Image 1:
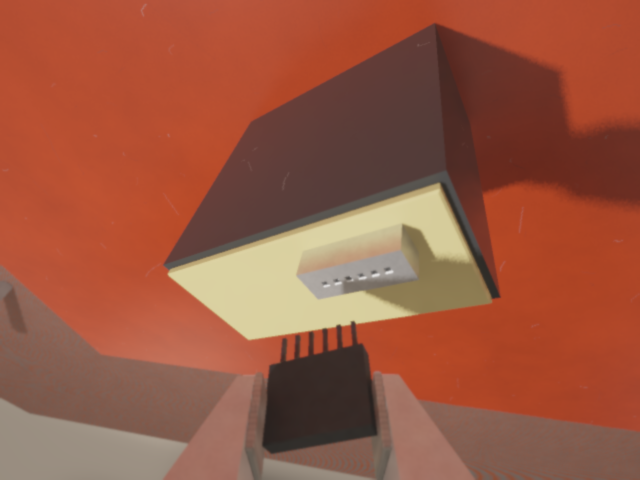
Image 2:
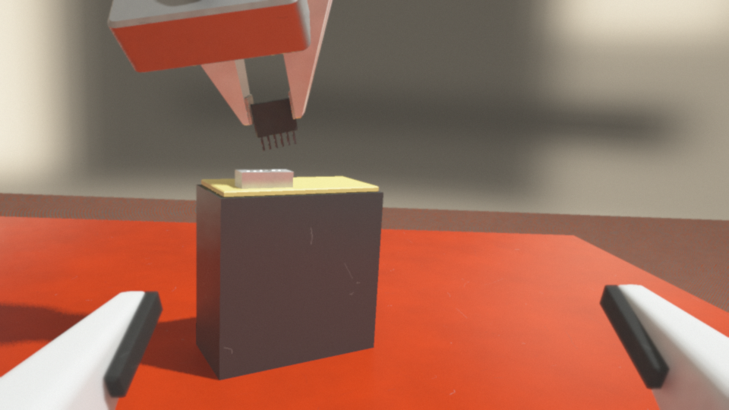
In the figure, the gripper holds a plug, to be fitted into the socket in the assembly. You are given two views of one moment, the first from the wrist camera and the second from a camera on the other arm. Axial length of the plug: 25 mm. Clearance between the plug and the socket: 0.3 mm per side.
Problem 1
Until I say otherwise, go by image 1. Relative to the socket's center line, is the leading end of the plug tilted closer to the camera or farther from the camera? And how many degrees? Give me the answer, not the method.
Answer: farther, 9°
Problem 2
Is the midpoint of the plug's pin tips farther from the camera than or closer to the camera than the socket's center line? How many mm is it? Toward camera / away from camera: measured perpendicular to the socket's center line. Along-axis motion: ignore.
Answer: farther, 7 mm
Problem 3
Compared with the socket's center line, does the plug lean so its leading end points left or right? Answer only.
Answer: left
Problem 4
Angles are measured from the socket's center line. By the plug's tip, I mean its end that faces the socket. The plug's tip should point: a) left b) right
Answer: b
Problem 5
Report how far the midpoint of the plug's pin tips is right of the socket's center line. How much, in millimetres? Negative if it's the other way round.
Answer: -6
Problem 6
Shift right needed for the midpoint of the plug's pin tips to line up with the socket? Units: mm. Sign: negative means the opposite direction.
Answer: 6
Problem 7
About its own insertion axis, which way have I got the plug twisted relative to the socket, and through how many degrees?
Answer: Clockwise, through 9 degrees.
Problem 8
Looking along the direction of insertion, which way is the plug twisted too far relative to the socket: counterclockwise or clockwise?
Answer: clockwise
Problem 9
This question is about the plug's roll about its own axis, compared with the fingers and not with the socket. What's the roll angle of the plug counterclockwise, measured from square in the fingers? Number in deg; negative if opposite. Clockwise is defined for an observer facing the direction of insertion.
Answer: 22
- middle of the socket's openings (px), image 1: (354, 277)
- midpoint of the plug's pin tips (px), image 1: (318, 330)
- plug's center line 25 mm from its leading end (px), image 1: (318, 440)
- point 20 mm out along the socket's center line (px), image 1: (343, 352)
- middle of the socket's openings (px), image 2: (264, 170)
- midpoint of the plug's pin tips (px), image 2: (279, 147)
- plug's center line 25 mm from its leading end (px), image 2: (271, 101)
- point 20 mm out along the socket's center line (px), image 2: (265, 133)
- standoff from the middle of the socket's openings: 13 mm
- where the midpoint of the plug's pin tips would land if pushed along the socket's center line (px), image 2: (279, 170)
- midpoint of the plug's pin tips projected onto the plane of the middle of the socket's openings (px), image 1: (327, 288)
